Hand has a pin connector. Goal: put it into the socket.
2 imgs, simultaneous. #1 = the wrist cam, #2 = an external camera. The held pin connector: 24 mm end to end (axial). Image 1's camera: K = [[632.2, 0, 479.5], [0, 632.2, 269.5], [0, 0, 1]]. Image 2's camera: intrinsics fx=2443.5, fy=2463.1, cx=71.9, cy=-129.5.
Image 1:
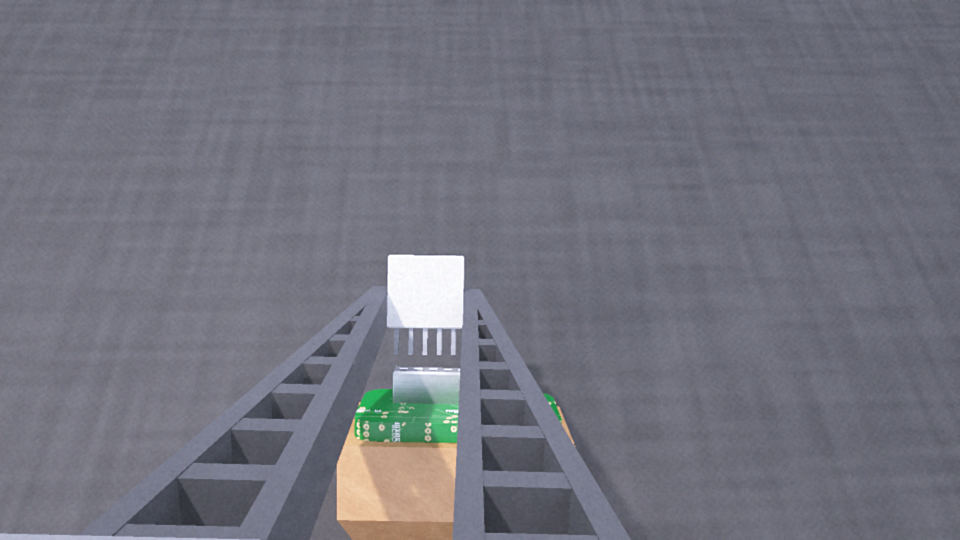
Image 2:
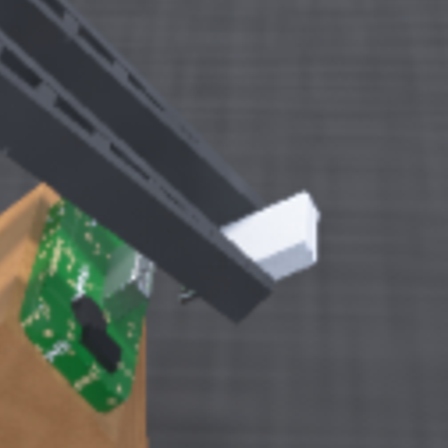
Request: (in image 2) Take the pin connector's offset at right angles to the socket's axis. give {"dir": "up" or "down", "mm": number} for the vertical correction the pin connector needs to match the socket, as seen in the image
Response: {"dir": "up", "mm": 6}

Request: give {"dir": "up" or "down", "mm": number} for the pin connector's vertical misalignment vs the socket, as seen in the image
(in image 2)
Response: {"dir": "down", "mm": 6}

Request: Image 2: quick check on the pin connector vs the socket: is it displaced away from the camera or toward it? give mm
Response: away from the camera, 5 mm

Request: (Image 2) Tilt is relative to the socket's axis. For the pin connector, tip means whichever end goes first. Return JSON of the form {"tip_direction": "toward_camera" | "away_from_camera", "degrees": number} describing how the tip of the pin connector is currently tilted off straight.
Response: {"tip_direction": "toward_camera", "degrees": 5}

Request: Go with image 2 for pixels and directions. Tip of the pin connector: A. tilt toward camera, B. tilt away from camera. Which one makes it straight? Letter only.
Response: B

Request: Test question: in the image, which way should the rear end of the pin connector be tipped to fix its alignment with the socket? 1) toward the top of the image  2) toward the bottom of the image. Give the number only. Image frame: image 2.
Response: 1

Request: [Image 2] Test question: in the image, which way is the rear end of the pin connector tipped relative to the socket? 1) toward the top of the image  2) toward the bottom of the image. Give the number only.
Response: 2

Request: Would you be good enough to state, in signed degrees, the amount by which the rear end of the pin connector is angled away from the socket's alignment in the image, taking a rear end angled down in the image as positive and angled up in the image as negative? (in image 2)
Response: +12°
